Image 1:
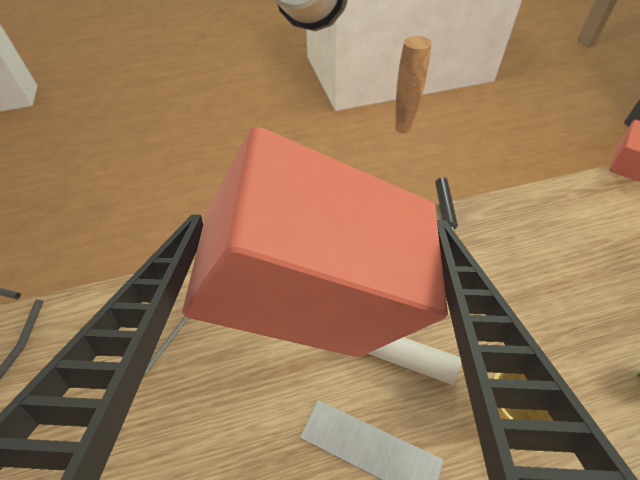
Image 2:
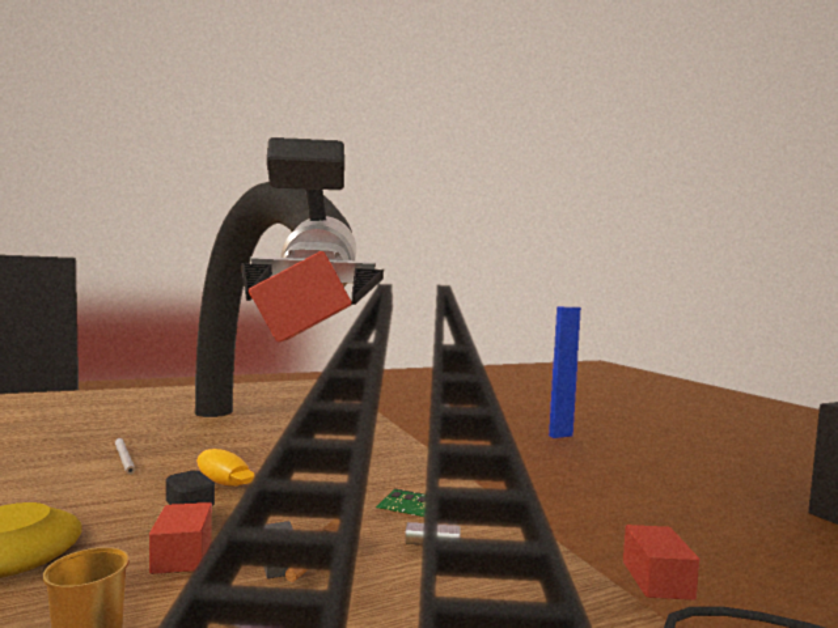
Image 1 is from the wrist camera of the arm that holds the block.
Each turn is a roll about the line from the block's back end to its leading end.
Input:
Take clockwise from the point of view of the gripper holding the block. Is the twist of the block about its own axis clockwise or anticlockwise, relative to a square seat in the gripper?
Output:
Clockwise

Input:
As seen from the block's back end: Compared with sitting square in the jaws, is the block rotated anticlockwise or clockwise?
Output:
Clockwise

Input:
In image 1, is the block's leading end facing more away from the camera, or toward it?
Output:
Away

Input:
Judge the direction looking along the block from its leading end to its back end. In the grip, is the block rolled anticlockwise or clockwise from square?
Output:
Anticlockwise

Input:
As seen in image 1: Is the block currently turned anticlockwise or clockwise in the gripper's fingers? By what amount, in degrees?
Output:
30.5° clockwise
